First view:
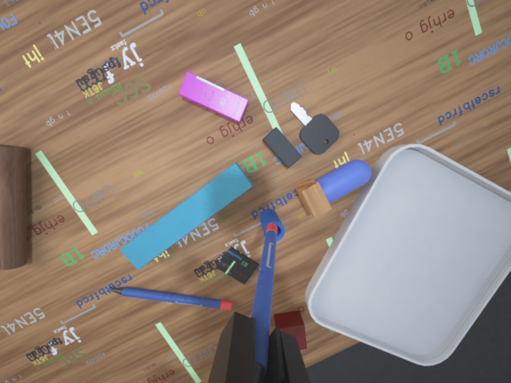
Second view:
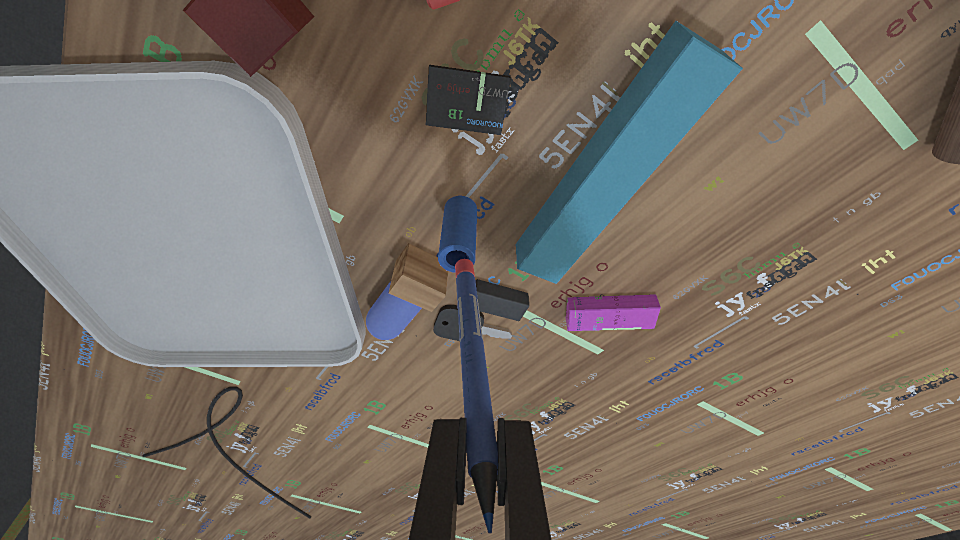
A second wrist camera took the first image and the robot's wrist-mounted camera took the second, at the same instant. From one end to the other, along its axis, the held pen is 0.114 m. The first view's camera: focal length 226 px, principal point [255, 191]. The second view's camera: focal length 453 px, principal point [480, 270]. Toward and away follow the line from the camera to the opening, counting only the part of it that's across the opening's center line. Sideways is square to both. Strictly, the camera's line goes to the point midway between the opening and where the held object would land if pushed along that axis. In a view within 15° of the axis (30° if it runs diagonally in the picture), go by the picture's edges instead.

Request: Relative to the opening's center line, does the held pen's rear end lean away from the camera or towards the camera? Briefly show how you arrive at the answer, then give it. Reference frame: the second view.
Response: If it were straight, the held pen would be seen about 42° from end-on
It's seen about 30° from end-on
Its rear end leans 42 - 30 = 12° towards the camera, so its leading end points away from the camera
Final answer: towards
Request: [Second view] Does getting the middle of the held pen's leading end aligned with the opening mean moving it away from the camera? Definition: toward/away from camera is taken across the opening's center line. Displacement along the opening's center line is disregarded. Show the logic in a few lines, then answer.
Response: The second view: leading end at [464, 265], opening at [456, 259]
The first view: leading end at [272, 227], opening at [274, 231]
Let g be the gap along the axis, d the offset away from the second view's camera, and s the offset to the right in the second view
s ≈ 3.4 mm
In the second view it looks 2.1 mm out along the axis: 0.67 g + 0.75 d - 0.01 s = 2.1
In the first view it looks -3.5 mm out along the axis: 0.37 g - 0.56 d - 0.74 s = -3.5
Solving: g = 0.7 mm, d = 2.2 mm
Final answer: no
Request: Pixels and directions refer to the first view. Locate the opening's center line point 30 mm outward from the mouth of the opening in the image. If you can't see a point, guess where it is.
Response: [280, 249]
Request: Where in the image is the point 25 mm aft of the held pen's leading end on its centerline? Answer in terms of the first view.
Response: [269, 245]
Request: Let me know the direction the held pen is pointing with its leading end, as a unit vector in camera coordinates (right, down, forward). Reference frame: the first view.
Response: [0.13, -0.31, 0.94]
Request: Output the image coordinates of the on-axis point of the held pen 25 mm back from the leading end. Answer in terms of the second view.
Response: [467, 298]
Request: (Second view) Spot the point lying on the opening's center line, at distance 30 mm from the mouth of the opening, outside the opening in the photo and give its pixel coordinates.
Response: [452, 312]
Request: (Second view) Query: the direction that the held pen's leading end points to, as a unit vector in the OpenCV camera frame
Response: [-0.08, -0.51, 0.85]
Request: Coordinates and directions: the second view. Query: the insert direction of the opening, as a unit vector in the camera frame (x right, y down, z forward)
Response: [0.02, -0.68, 0.73]
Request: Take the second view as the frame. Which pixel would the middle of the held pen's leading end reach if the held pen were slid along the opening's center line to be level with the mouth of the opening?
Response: [464, 264]
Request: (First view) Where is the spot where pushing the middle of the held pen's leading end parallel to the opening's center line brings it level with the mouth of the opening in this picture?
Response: [272, 227]
